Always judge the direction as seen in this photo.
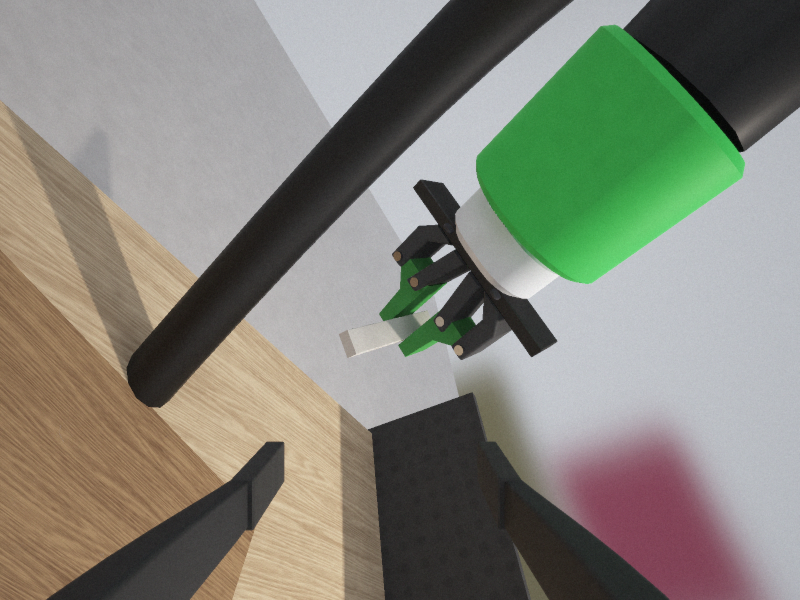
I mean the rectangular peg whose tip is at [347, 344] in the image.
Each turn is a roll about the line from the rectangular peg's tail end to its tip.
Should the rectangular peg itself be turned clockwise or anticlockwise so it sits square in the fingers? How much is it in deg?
Anticlockwise, 14°
